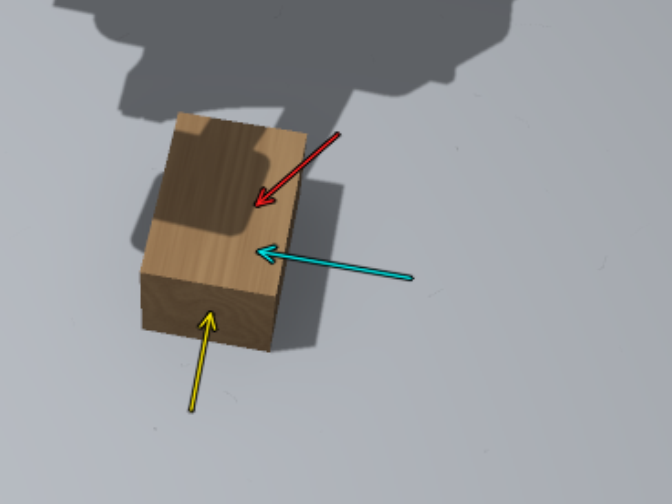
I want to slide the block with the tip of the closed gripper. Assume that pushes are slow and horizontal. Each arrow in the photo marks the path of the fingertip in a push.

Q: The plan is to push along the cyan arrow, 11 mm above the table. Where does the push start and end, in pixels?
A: From (410, 278) to (259, 251)

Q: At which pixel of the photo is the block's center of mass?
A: (224, 232)

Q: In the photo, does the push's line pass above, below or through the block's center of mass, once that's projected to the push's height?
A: Through it

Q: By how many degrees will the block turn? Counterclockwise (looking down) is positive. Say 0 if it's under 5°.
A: 0
